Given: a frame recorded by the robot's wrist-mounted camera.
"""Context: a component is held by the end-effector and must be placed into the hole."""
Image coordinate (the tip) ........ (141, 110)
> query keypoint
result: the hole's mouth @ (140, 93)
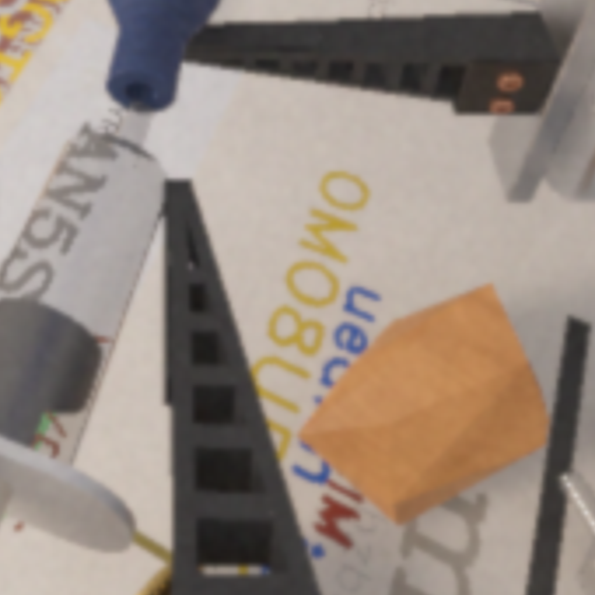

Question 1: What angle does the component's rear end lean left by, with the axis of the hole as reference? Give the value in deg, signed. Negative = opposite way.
10
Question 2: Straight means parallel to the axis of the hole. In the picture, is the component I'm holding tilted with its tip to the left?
No
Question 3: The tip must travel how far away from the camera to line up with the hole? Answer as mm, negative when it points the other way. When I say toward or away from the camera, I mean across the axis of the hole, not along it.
-4
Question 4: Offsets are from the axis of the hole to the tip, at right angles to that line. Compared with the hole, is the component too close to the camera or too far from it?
Too far
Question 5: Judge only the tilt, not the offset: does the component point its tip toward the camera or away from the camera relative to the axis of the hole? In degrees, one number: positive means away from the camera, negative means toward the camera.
3
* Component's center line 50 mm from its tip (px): (14, 410)
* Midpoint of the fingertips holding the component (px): (79, 191)
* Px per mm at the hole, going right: 5.9
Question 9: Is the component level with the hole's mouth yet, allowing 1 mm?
Yes
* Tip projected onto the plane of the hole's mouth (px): (142, 108)
